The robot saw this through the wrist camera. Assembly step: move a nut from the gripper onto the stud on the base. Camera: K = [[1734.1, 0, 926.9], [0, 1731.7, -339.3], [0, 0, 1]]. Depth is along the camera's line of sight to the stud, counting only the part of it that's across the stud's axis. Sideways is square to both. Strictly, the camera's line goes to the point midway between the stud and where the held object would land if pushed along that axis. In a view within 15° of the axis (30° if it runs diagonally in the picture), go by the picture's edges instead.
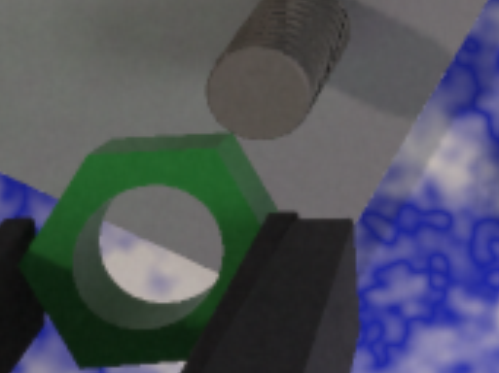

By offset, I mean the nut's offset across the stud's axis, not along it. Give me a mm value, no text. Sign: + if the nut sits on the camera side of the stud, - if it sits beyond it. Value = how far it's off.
-1.4
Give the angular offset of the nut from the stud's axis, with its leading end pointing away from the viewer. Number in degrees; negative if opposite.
20.8
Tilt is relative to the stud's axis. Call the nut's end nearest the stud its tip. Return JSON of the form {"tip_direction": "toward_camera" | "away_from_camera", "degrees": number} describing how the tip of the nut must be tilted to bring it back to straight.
{"tip_direction": "toward_camera", "degrees": 20.8}
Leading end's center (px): x=170, y=234
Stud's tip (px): x=257, y=95
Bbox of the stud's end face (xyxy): [205, 48, 309, 141]
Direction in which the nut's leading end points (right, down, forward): [-0.22, 0.11, 0.97]
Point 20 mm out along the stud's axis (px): x=163, y=240
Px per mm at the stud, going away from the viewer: 12.4
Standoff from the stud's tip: 17.0 mm
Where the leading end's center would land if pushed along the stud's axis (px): x=249, y=111
